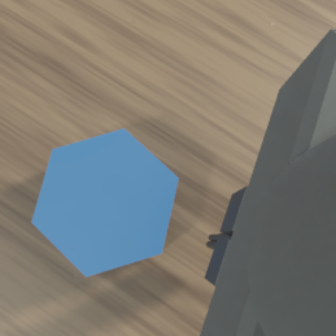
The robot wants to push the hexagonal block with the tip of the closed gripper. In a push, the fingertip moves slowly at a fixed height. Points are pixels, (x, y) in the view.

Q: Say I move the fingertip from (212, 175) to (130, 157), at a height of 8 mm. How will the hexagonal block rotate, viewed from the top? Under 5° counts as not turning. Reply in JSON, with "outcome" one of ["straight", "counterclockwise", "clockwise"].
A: {"outcome": "counterclockwise"}
